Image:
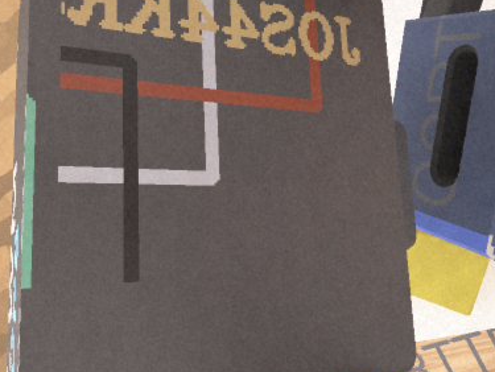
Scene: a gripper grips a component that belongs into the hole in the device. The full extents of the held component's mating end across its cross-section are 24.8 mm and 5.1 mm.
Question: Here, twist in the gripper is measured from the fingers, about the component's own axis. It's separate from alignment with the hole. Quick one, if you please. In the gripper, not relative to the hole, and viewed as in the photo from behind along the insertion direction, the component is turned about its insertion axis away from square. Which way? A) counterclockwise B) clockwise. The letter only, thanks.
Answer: A
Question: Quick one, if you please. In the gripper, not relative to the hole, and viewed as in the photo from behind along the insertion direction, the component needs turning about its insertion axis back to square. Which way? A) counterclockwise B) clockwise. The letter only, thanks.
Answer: B
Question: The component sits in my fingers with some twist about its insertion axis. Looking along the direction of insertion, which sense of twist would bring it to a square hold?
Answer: Clockwise
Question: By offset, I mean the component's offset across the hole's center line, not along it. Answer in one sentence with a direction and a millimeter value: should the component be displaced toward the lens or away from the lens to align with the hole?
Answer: It should be displaced 2 mm toward the lens.
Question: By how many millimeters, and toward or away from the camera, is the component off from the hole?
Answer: 2 mm away from the camera.
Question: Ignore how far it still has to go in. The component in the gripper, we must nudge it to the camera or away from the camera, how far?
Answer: To the camera, 2 mm.
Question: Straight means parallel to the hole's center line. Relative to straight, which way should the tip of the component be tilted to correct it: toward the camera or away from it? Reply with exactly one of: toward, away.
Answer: toward
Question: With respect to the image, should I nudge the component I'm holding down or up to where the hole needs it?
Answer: up
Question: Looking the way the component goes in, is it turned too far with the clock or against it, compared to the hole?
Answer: Against it
